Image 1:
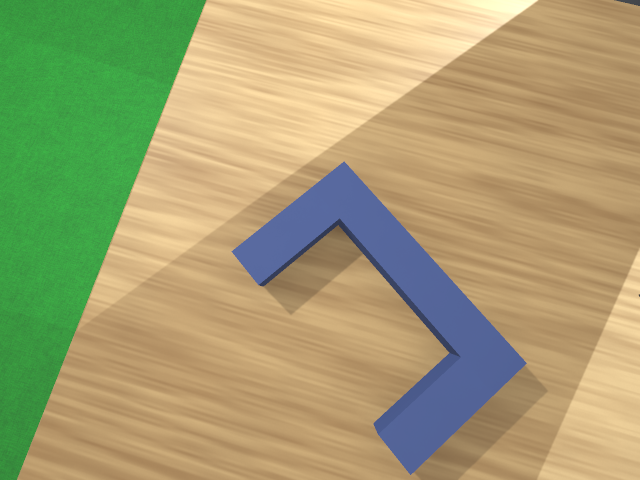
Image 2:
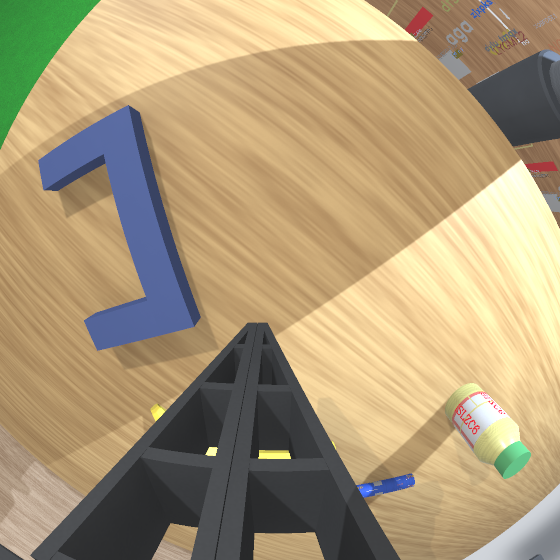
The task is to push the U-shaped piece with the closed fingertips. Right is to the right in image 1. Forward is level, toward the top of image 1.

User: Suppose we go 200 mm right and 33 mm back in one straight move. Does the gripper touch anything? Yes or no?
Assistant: Yes
